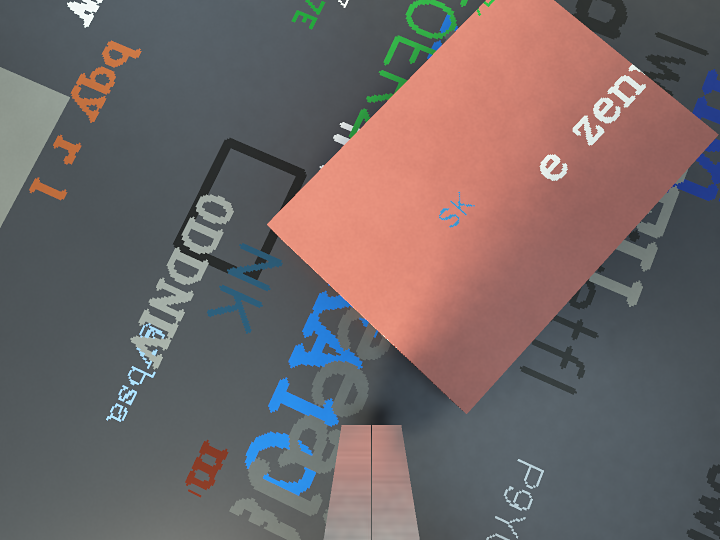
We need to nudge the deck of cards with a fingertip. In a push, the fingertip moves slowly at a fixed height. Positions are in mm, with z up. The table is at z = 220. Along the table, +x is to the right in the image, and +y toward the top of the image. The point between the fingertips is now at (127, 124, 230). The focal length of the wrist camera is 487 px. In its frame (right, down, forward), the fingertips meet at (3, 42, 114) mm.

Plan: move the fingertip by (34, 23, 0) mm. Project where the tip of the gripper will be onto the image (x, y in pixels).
(515, 348)

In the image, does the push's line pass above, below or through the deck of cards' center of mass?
Below it

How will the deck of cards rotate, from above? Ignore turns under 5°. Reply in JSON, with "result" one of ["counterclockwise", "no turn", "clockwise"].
{"result": "counterclockwise"}
